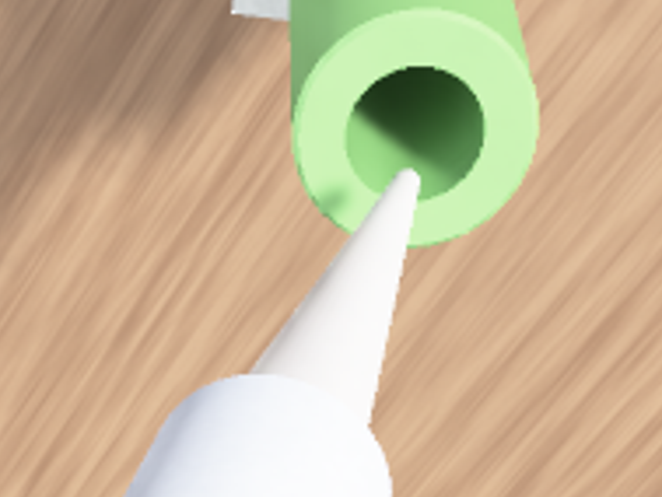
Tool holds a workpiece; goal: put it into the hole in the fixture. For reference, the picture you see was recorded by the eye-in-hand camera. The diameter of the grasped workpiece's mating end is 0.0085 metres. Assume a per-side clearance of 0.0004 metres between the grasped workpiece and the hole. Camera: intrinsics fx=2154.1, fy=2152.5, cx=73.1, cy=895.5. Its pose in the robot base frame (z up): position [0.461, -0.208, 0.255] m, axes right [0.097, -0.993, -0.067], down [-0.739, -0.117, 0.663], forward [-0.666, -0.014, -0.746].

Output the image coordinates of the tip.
(406, 181)

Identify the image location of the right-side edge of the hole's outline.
(484, 122)

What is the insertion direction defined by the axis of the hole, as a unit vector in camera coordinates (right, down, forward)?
[0.07, -0.66, 0.75]

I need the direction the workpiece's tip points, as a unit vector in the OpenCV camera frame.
[0.29, -0.63, 0.72]

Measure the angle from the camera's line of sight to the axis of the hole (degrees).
23°

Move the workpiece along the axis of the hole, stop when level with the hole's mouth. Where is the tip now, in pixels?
(401, 137)

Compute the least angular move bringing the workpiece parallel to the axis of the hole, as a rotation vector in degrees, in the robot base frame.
[13, 1, 0]

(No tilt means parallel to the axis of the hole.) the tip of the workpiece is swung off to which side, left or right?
right

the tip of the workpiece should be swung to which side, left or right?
left

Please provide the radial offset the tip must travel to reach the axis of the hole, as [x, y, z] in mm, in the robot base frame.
[0.2, -0.8, 0.0]

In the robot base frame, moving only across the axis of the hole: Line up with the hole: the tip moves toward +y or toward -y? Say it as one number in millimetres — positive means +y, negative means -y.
-0.8

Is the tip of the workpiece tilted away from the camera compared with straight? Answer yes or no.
yes

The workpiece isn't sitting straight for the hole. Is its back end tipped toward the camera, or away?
Toward
